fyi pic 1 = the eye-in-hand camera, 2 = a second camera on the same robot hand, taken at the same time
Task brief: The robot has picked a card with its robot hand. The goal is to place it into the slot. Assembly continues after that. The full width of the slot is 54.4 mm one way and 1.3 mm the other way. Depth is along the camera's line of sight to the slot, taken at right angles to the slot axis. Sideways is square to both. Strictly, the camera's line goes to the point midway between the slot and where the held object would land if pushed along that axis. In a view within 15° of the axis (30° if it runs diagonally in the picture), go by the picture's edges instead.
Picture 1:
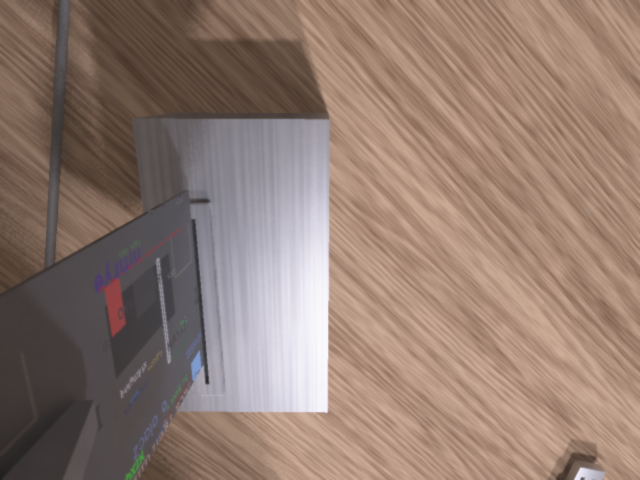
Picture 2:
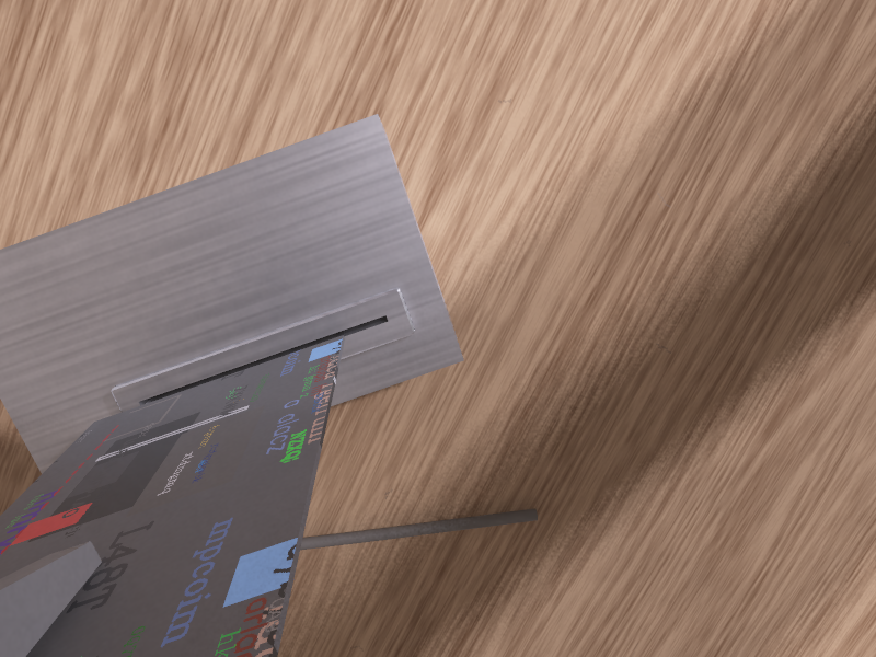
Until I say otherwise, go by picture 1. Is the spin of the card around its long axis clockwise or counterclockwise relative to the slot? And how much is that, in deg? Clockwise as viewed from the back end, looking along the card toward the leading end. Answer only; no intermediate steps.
0°

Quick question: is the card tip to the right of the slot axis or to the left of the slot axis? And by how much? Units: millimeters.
left, 5 mm

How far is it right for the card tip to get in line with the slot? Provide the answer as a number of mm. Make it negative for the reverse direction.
5

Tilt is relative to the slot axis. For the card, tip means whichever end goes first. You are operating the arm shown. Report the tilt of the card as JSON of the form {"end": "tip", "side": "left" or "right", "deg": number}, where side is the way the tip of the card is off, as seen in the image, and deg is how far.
{"end": "tip", "side": "right", "deg": 3}

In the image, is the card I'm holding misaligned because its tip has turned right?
Yes

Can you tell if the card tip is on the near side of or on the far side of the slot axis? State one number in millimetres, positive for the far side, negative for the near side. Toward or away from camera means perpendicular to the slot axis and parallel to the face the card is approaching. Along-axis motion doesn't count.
-7

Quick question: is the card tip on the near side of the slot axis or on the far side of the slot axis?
near side
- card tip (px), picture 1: (195, 281)
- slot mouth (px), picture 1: (200, 306)
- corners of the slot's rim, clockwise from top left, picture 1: (190, 222), (195, 222), (209, 381), (205, 381)
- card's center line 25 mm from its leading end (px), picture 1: (160, 323)
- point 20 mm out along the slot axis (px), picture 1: (180, 341)
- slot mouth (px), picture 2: (262, 361)
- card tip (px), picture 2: (219, 380)
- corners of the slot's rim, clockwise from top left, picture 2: (142, 400), (381, 317), (383, 323), (145, 406)
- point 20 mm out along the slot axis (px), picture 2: (238, 394)
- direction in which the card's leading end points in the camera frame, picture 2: [-0.07, -0.30, 0.95]
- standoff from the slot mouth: 2 mm
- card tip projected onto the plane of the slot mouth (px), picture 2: (222, 376)
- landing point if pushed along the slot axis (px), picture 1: (197, 278)
